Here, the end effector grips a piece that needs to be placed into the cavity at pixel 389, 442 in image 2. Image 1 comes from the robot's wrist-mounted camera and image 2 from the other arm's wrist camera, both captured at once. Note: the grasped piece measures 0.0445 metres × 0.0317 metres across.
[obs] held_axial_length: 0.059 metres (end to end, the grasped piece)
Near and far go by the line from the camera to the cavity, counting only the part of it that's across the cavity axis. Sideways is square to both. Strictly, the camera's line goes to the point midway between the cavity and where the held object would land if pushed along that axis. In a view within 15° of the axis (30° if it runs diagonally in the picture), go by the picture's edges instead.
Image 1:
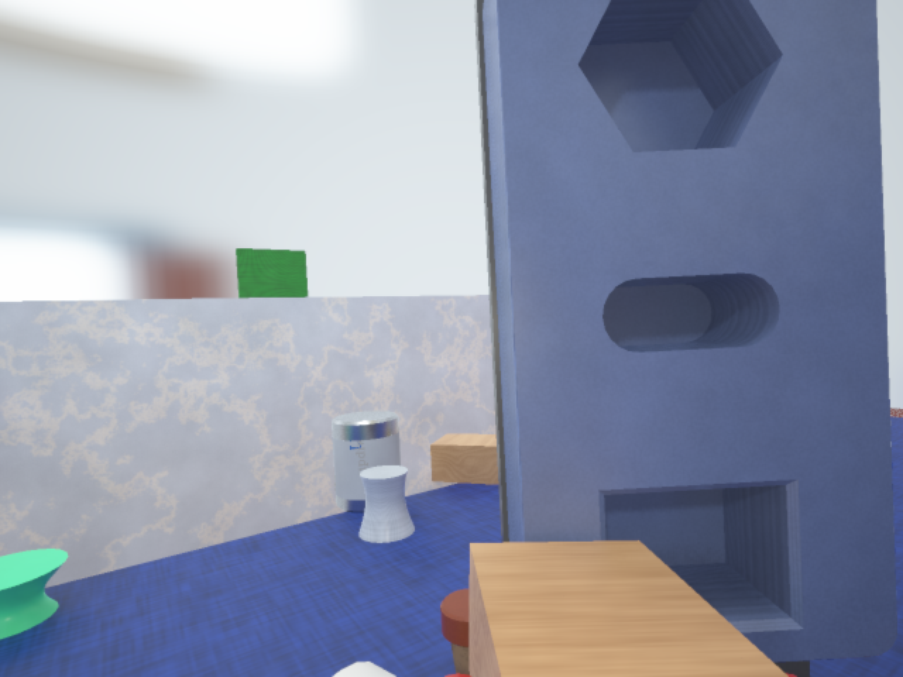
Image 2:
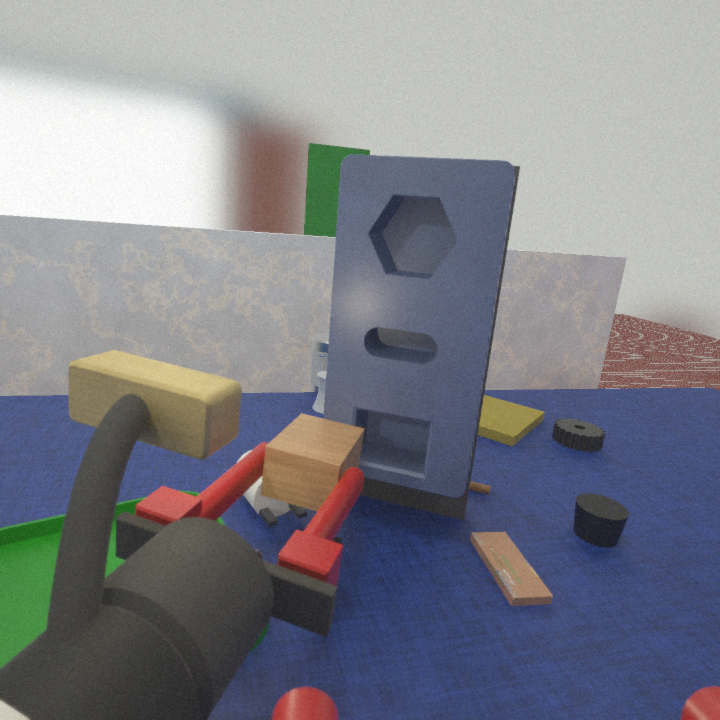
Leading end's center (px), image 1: (554, 602)
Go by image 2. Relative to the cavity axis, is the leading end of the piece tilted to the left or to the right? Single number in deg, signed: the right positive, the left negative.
-3
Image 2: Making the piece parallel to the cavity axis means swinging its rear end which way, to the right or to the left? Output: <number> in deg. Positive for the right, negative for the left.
-3
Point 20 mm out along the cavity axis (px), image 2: (381, 455)
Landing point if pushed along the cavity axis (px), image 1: (552, 596)
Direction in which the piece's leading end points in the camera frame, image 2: [0.27, -0.21, 0.94]
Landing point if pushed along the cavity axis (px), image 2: (331, 440)
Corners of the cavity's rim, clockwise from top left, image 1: (606, 497), (791, 487), (796, 622), (612, 632)
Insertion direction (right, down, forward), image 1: [-0.01, -0.02, 1.00]
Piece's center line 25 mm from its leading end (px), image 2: (317, 457)
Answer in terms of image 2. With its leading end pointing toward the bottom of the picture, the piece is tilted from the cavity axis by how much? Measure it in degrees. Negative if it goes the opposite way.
1
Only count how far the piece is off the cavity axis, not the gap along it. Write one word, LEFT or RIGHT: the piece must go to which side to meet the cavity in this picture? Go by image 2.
RIGHT
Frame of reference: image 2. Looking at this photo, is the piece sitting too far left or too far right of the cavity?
It's sitting too far left.
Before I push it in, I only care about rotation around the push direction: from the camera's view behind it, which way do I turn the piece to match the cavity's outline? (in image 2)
Counterclockwise
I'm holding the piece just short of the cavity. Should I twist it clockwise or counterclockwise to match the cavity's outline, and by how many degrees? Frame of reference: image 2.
Counterclockwise, 3 degrees.
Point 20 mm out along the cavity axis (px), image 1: (745, 600)
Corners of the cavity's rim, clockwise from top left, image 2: (355, 409), (429, 424), (423, 475), (351, 459)
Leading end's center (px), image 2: (329, 442)
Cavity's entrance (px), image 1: (701, 560)
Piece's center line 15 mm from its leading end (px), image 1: (571, 635)
